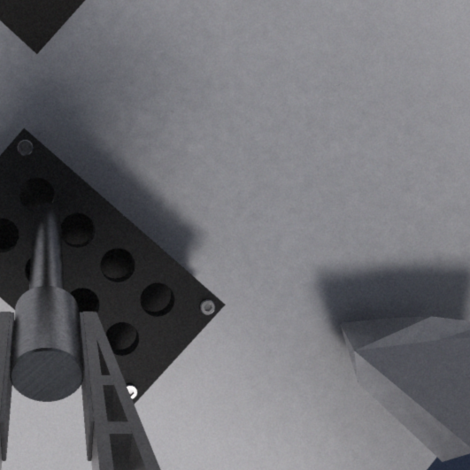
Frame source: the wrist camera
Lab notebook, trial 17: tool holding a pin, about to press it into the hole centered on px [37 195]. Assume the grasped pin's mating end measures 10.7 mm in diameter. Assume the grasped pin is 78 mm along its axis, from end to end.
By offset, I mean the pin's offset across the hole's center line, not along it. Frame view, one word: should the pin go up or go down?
up
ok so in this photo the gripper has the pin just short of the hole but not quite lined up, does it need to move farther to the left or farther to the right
farther to the left
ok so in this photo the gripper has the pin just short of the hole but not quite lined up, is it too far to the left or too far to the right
too far to the right
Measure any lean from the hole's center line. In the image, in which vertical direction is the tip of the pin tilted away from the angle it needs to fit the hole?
Up
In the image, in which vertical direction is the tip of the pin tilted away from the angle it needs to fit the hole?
Up
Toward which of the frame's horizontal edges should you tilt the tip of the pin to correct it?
Toward the bottom edge
